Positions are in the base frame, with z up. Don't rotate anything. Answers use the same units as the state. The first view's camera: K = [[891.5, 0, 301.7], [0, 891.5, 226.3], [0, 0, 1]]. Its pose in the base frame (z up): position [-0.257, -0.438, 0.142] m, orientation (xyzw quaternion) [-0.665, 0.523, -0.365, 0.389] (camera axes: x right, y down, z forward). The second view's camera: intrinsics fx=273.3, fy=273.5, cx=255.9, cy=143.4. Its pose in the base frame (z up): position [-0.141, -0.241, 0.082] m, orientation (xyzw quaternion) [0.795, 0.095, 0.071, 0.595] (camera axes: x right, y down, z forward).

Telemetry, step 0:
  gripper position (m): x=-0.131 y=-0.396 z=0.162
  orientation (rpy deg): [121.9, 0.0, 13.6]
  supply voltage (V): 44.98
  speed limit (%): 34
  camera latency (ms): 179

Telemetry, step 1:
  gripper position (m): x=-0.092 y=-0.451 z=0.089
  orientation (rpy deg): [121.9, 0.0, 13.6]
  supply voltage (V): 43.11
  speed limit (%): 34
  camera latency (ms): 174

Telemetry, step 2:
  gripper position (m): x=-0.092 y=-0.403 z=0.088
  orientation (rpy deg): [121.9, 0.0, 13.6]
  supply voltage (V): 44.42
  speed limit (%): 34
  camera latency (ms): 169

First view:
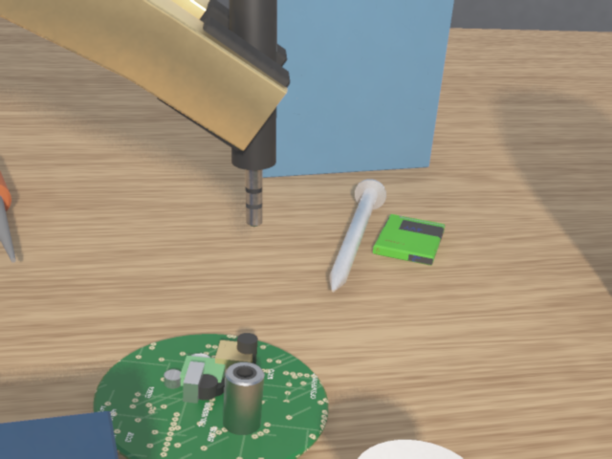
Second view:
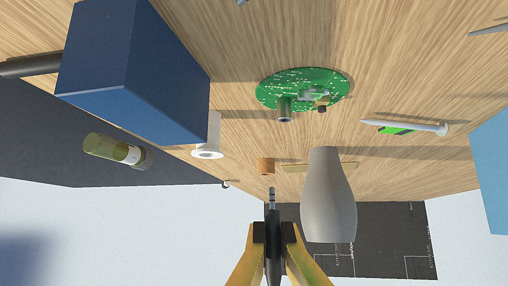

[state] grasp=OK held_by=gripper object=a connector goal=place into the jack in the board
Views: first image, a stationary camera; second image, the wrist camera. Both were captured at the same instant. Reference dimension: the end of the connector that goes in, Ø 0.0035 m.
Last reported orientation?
[121.9, 0.0, 13.6]
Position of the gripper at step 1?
x=-0.092 y=-0.451 z=0.089
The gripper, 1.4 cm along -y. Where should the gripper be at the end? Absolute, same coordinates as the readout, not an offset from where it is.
x=-0.092 y=-0.417 z=0.088
